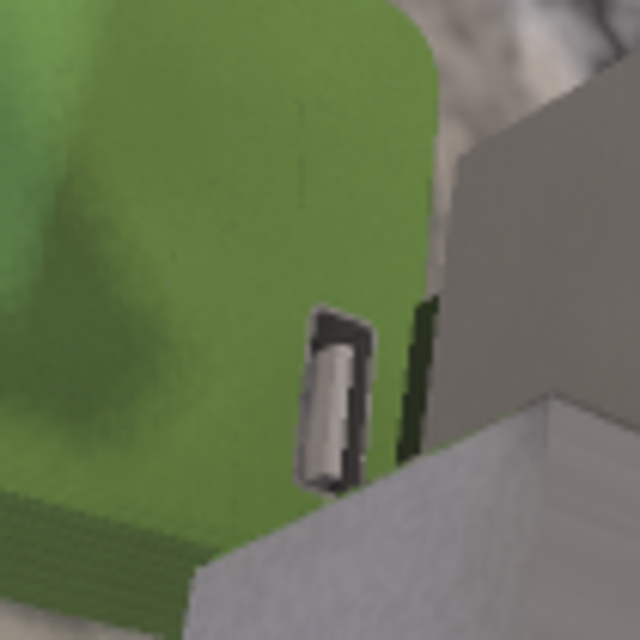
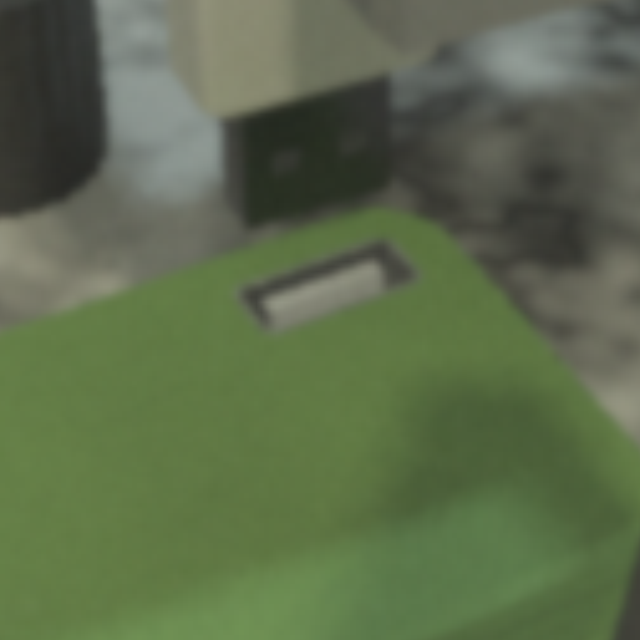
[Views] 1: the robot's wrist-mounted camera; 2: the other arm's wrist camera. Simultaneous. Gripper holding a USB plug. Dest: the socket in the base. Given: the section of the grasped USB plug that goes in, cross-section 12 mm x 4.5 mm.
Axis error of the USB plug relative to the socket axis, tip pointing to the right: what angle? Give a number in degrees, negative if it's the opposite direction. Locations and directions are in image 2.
0
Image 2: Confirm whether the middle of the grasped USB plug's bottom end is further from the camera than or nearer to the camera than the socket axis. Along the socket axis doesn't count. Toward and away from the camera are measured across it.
Further
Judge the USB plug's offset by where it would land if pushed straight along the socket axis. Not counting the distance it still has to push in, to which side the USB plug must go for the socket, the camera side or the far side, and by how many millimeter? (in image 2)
To the camera side, 3.4 mm.
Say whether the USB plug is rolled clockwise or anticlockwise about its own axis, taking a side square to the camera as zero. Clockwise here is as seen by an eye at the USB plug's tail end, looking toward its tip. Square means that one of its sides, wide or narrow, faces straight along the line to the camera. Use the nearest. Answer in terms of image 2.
Anticlockwise
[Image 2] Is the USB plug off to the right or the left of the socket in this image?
The left
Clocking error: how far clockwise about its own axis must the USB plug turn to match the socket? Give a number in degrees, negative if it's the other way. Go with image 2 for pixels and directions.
-3
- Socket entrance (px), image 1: [335, 402]
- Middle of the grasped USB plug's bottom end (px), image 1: [427, 394]
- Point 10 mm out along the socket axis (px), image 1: [422, 356]
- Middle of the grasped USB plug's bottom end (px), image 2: [308, 194]
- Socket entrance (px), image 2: [328, 284]
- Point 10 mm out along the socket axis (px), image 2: [326, 181]
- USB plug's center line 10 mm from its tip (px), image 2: [305, 87]
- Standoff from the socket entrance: 0.0060 m
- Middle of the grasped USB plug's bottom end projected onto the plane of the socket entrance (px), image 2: [310, 256]
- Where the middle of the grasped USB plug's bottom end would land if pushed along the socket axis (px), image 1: [375, 420]
